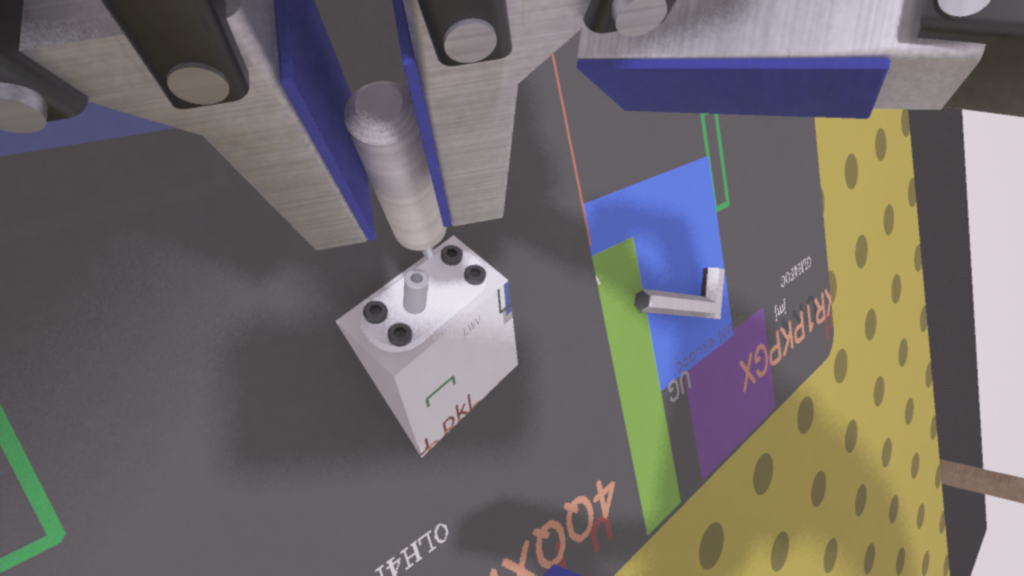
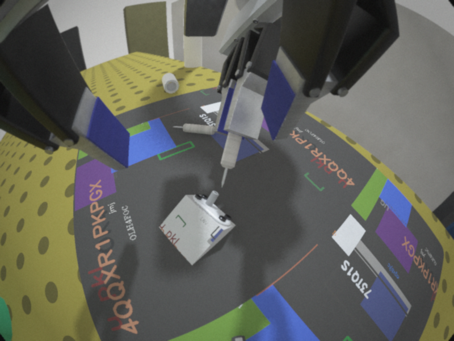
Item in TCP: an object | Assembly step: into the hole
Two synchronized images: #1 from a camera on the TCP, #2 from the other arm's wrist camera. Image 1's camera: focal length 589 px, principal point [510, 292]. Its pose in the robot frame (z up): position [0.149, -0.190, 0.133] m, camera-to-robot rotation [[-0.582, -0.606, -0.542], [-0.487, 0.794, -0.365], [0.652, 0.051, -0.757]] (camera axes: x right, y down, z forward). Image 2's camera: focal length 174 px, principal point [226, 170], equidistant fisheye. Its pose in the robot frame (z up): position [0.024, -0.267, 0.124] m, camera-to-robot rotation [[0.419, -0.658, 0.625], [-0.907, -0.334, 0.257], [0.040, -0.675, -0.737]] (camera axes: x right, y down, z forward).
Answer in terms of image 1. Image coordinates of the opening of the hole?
[416, 277]

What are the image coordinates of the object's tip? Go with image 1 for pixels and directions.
[430, 258]

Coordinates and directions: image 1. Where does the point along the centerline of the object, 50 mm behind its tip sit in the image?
[385, 123]

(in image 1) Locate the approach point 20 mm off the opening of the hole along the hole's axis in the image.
[421, 220]

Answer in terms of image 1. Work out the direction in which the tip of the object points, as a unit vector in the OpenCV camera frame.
[0.00, 0.33, 0.95]

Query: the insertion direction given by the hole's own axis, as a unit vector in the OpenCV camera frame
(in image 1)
[-0.17, 0.56, 0.81]

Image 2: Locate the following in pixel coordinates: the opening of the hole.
[215, 192]

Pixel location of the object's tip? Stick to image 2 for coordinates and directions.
[221, 187]

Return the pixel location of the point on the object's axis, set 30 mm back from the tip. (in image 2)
[232, 147]

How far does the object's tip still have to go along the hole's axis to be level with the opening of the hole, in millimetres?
6.4 mm

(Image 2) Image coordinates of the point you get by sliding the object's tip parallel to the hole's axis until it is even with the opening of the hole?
[217, 194]

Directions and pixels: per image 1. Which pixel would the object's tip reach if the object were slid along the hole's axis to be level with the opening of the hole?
[429, 275]

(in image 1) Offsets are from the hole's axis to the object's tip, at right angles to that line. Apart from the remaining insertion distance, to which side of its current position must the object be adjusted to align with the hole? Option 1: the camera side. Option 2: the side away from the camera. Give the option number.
1

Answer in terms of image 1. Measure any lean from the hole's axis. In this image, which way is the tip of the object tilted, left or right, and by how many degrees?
Right, 10 degrees

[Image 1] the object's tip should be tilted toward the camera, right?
yes

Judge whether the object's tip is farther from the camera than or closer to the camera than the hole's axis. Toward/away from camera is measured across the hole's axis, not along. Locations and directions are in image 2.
Closer
